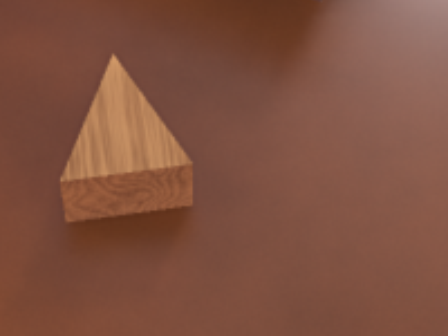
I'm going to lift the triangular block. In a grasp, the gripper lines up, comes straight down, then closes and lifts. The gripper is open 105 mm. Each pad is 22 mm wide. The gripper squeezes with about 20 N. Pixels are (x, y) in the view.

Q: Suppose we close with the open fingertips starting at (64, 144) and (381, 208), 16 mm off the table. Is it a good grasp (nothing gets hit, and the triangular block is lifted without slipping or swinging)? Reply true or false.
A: true
